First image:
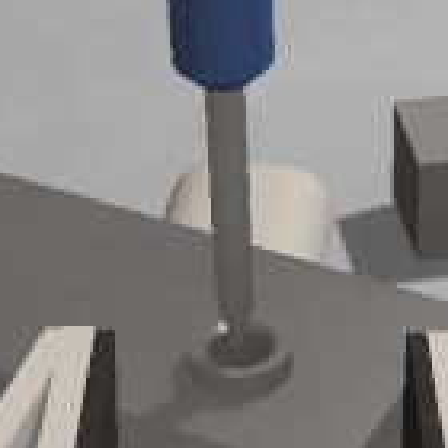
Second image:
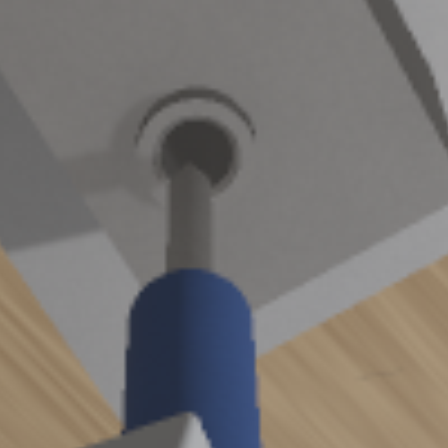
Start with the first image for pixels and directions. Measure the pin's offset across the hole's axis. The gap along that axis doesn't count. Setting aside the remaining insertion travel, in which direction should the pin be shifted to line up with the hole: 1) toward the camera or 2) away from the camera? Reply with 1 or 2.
2
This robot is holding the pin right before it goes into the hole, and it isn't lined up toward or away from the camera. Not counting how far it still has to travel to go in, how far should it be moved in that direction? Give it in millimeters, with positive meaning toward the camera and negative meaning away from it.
-1 mm
